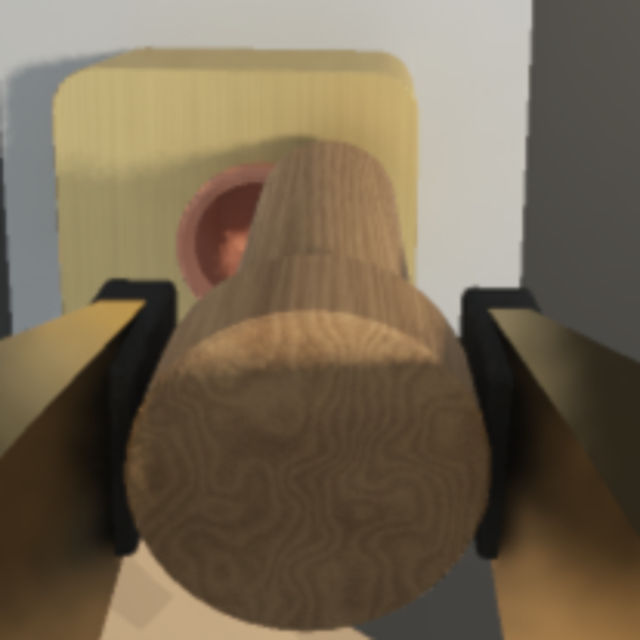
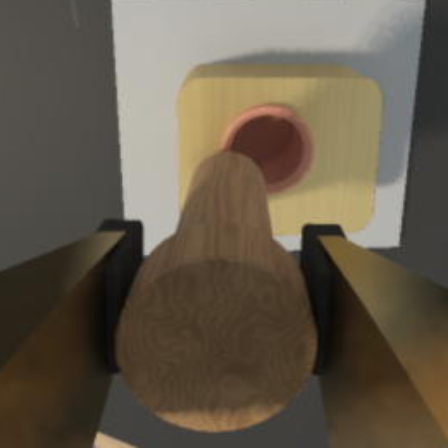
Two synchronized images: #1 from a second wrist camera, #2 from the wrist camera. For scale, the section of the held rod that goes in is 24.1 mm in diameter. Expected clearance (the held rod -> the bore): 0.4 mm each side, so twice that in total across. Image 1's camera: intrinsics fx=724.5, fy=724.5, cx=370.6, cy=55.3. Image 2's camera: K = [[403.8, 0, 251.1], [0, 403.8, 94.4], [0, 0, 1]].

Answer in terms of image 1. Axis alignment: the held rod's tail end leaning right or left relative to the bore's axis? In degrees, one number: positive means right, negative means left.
3.5
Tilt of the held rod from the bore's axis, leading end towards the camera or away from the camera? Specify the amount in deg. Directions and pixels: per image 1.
towards, 1.4°
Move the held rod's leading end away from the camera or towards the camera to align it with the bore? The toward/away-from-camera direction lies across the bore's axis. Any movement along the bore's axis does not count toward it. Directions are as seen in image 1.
away
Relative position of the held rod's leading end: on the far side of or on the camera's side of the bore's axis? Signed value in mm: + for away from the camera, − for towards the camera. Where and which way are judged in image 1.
-13.9
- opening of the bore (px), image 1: (258, 249)
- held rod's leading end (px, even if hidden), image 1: (328, 200)
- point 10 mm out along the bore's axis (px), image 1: (248, 273)
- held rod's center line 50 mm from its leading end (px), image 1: (317, 367)
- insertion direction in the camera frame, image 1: [0.02, -0.14, 0.99]
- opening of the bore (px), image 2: (268, 152)
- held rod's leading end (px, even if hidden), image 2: (227, 184)
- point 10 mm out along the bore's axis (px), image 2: (272, 164)
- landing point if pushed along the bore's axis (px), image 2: (227, 182)
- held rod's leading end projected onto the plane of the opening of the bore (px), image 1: (329, 197)
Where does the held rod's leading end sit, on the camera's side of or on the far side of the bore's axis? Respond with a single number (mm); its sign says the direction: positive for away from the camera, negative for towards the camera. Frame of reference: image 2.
7.8
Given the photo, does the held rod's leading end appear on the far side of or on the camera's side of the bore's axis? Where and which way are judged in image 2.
far side
